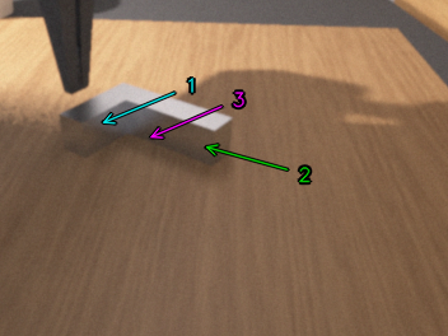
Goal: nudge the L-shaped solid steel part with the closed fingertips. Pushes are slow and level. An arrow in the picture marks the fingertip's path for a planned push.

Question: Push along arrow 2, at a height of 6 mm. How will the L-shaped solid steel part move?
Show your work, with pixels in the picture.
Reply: The push goes from (287, 169) to (206, 147).
In the picture, it goes mostly left.
The center of mass is at (143, 122). Projected to the push's height, it's at (143, 129).
The push's line passes through the center of mass.
Pushing left, through the center of mass, slides it with almost no turn.
Answer: It slides along with almost no turn.
